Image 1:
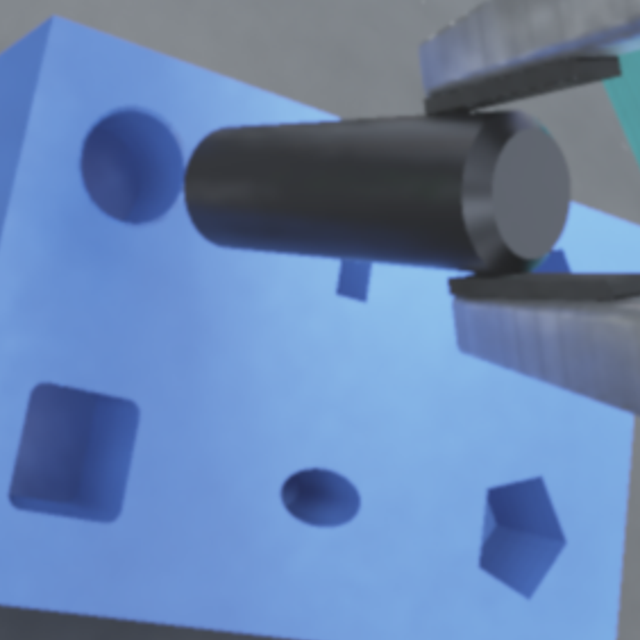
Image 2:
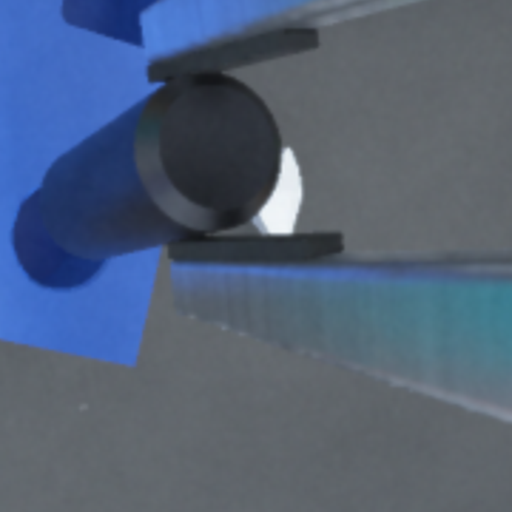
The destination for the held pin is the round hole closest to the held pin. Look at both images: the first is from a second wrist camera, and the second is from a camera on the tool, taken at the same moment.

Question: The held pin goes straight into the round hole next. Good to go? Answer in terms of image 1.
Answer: Not yet. Tilt the held pin's tail end 9° up in the image and 7° towards the camera, pivoting on its tip. Move the held pin 5 mm up in the image and 2 mm towards the camera. Then slide it straight in.
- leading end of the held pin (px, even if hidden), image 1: (223, 187)
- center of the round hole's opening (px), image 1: (135, 166)
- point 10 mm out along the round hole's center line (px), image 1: (173, 155)
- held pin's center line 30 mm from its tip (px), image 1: (447, 191)
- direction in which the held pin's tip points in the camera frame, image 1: [-0.56, 0.01, 0.83]
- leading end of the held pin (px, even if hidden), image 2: (91, 203)
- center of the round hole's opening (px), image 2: (64, 235)
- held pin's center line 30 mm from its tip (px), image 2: (182, 162)
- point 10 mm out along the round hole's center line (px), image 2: (96, 237)
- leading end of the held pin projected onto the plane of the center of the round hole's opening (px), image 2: (41, 204)
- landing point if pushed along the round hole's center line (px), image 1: (159, 200)
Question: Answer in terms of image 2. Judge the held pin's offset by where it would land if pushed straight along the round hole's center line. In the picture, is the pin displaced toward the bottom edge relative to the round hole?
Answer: No
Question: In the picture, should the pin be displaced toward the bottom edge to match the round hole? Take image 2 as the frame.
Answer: Yes
